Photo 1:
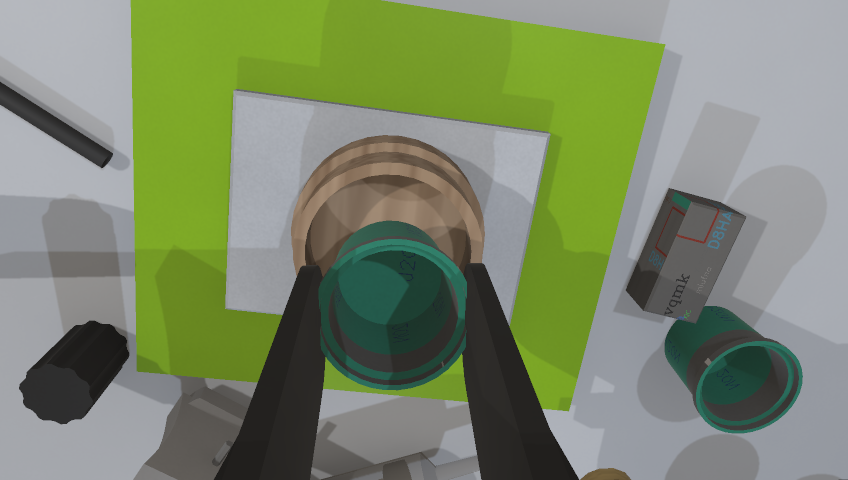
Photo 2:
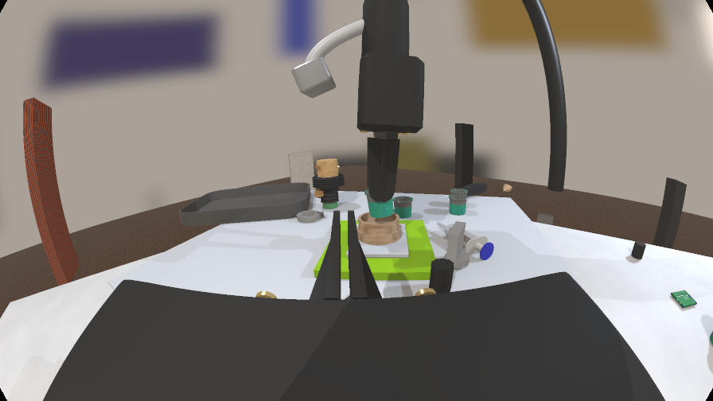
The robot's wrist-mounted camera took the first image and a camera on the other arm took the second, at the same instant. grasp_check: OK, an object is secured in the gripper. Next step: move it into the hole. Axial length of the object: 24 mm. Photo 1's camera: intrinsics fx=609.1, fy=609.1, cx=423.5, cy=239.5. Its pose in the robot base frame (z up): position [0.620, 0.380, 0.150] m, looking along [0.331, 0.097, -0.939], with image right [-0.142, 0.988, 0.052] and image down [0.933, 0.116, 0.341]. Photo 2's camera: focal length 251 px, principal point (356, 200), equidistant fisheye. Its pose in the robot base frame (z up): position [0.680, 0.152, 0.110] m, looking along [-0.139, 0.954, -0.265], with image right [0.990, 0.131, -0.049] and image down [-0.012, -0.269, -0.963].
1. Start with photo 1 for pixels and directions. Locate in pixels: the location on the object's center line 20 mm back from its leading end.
(393, 308)

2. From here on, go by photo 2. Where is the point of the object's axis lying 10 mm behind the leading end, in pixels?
(380, 204)

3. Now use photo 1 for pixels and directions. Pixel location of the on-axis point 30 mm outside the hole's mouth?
(388, 320)

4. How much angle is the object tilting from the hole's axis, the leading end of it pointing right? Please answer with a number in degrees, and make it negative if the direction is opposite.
-1.8

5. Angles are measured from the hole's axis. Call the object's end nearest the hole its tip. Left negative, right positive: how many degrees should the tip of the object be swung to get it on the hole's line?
1.8°

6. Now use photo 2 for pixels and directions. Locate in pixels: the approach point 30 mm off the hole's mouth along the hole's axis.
(378, 187)

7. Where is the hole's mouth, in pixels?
(378, 217)

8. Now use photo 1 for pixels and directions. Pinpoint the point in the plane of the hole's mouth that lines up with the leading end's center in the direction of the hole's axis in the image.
(390, 269)

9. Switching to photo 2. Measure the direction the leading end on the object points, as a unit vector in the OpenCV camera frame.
[0.15, 0.96, 0.23]

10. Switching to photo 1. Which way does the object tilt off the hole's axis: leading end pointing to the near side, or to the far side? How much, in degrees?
Far side, 5.9 degrees

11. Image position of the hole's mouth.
(388, 255)

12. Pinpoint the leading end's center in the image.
(390, 275)

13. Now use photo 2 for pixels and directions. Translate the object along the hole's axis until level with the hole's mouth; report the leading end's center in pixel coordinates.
(381, 217)

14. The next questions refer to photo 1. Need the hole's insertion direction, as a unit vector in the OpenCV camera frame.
[-0.05, -0.34, 0.94]

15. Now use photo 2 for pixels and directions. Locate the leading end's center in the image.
(381, 213)

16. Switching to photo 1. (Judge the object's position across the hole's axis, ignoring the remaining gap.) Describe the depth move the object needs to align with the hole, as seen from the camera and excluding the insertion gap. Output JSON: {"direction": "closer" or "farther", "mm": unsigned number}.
{"direction": "closer", "mm": 3.1}
